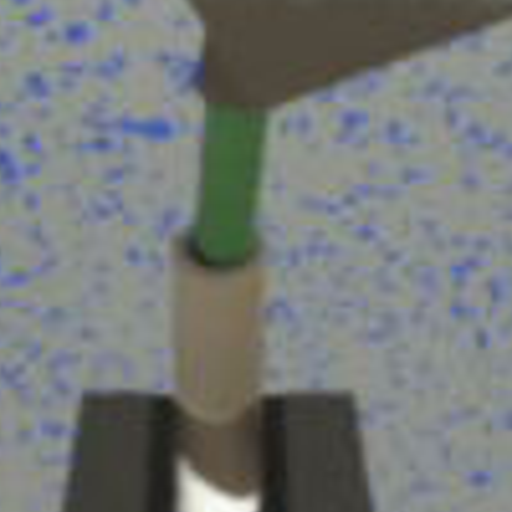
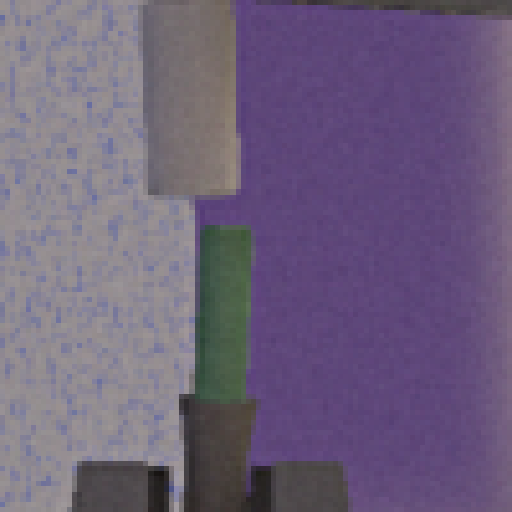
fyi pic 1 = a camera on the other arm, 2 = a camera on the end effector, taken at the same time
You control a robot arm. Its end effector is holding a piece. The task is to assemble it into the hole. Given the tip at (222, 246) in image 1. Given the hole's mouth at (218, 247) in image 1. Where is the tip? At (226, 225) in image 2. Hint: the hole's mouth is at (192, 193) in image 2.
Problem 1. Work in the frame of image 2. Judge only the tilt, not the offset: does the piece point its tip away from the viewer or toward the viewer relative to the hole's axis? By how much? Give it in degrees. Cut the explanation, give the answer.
4° away
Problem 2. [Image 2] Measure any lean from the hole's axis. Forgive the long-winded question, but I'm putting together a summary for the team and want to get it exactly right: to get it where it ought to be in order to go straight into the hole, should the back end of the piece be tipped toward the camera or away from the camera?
Away
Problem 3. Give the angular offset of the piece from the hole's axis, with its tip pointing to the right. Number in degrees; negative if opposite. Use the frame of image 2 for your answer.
4
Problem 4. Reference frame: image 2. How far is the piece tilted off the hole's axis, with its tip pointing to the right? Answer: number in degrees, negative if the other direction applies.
4
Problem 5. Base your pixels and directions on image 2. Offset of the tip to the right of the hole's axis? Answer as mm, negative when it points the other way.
3
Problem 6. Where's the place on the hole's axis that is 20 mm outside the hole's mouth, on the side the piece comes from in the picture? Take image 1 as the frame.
(219, 54)
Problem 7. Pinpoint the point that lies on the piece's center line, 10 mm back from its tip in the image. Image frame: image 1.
(232, 147)
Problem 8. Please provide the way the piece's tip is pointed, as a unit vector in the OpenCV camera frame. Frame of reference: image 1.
[-0.07, 0.74, 0.67]
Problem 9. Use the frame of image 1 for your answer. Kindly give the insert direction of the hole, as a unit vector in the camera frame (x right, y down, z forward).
[0.00, 0.70, 0.72]
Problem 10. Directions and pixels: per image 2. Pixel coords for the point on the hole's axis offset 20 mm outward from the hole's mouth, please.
(198, 408)
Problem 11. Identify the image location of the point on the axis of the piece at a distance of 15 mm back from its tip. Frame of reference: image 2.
(219, 388)
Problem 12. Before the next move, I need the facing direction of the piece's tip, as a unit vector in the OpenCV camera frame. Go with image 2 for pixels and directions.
[0.04, -0.99, -0.14]
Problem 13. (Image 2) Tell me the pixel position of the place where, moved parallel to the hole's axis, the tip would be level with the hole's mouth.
(226, 193)
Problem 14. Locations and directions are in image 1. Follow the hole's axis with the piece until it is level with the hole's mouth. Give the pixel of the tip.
(222, 272)
